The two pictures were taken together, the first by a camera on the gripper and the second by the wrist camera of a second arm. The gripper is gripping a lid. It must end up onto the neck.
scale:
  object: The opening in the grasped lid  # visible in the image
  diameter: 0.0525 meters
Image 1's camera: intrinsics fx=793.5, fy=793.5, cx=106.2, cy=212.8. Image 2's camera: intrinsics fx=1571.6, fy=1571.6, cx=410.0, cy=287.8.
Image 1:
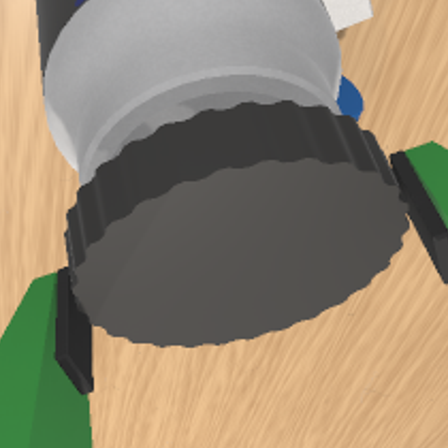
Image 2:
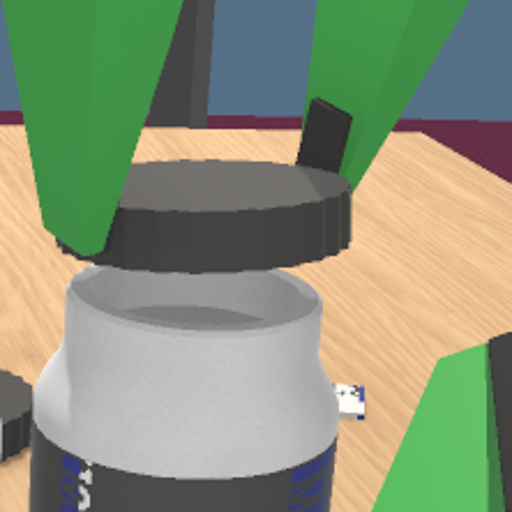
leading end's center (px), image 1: [224, 214]
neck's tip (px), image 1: [214, 177]
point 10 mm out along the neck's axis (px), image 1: [225, 217]
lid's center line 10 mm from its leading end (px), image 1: [238, 262]
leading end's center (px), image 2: [205, 240]
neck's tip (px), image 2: [196, 289]
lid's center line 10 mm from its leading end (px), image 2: [204, 189]
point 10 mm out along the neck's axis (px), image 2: [200, 241]
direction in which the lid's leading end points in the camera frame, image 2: [-0.02, 0.97, 0.24]
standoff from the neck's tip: 1.06 cm
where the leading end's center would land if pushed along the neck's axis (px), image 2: [201, 291]
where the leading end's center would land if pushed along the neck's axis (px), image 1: [213, 172]
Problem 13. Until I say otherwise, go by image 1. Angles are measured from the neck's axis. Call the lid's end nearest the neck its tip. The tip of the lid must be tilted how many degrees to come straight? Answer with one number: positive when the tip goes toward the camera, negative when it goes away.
-6°
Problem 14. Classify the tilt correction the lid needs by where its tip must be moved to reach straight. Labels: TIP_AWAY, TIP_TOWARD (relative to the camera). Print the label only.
TIP_AWAY
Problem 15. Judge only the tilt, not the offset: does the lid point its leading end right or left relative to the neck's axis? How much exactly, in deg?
left, 1°
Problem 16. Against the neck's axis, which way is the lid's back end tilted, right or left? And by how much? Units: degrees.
right, 1°
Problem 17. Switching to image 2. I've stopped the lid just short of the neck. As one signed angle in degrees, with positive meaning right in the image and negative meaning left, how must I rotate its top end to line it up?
5°
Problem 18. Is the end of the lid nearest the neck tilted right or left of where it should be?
right
